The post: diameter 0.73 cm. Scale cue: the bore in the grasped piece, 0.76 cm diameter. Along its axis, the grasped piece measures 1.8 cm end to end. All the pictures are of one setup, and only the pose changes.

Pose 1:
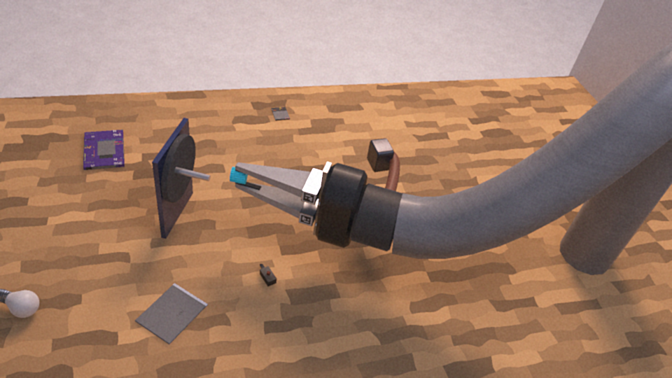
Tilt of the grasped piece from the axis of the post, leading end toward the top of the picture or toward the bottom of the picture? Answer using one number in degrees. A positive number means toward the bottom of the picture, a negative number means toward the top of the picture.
4

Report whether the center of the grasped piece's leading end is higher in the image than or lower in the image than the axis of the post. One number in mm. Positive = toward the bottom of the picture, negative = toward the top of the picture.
-11.2
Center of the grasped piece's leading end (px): [231, 174]
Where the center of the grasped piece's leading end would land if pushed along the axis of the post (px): [212, 169]
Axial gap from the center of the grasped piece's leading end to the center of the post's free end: 22.7 mm

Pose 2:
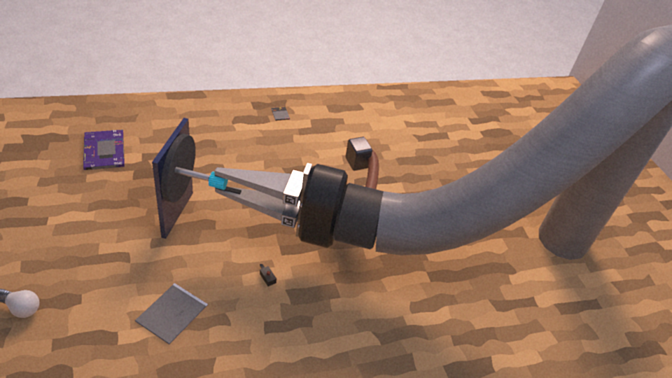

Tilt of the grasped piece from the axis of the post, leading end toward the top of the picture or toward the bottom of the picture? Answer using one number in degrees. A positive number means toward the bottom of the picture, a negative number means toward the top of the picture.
0

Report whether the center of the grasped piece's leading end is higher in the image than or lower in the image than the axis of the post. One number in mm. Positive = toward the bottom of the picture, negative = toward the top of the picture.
0.0
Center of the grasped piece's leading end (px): [211, 178]
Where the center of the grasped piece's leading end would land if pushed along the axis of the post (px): [209, 178]
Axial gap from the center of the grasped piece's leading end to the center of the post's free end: 2.0 mm

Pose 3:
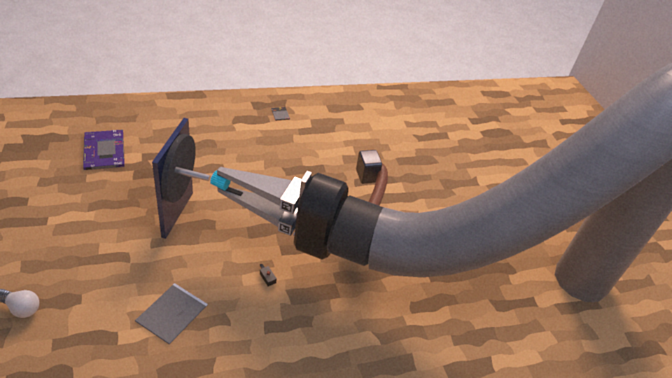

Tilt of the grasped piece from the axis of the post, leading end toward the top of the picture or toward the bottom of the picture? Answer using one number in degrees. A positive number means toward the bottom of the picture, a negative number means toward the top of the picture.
-10

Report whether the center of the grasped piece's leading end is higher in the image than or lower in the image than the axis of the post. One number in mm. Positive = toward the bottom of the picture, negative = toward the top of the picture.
-2.7
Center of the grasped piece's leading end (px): [214, 177]
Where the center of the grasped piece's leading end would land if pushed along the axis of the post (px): [209, 176]
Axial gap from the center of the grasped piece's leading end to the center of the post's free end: 5.5 mm

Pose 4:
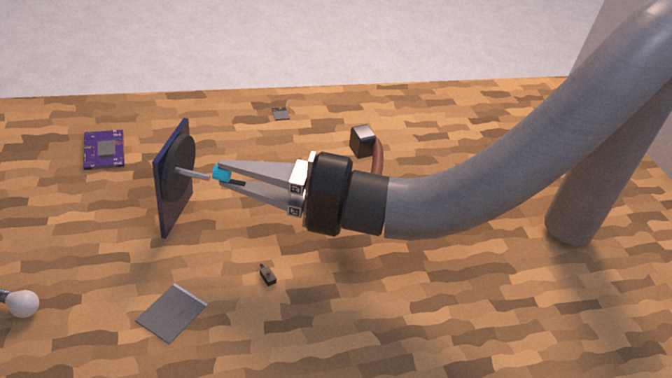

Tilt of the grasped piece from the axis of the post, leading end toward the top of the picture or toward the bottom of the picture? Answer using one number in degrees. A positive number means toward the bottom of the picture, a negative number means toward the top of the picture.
2

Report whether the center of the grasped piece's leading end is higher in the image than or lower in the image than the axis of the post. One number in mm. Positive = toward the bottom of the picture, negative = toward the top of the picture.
-9.1
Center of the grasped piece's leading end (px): [214, 171]
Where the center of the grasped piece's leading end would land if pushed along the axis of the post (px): [209, 170]
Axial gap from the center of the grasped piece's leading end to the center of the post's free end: 6.1 mm

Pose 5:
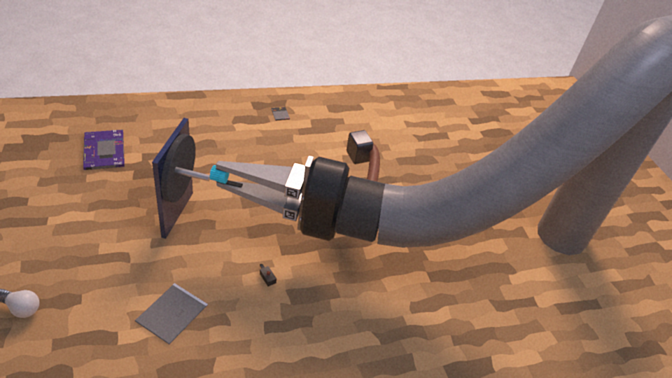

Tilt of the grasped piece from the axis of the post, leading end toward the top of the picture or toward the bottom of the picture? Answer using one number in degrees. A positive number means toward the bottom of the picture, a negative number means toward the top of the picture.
-1

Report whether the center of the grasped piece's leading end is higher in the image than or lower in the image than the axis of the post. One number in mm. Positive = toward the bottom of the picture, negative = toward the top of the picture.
-7.7
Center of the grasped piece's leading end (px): [212, 172]
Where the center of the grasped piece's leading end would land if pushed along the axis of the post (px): [210, 171]
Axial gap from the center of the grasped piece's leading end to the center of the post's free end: 1.9 mm

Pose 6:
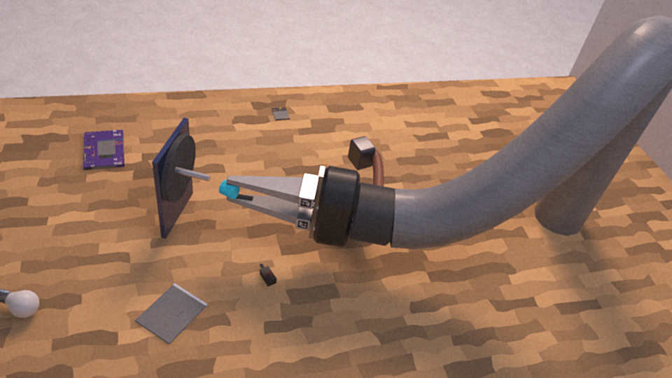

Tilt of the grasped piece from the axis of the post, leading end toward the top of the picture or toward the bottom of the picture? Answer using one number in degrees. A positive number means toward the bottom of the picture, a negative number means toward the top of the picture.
-9

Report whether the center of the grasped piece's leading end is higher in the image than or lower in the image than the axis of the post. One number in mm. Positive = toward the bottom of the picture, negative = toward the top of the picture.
5.4
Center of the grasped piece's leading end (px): [223, 186]
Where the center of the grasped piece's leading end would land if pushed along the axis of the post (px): [209, 183]
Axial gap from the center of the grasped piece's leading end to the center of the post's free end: 17.1 mm

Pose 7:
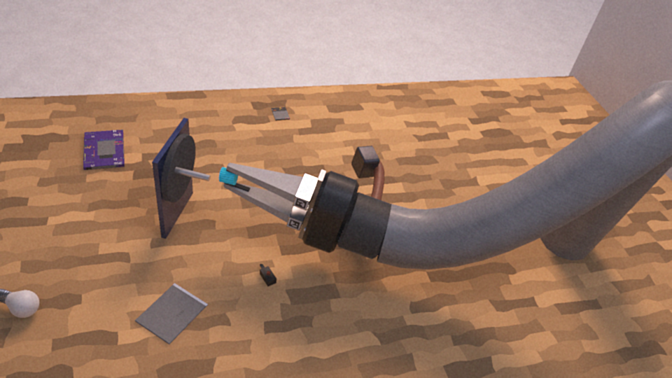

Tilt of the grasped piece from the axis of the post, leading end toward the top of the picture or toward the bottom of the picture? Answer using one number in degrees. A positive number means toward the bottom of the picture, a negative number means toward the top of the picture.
2

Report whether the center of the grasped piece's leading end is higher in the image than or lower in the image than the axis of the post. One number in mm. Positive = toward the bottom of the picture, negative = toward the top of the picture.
-7.9
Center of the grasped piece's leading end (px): [221, 174]
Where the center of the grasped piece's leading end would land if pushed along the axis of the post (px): [211, 172]
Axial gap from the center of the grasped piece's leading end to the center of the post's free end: 12.0 mm
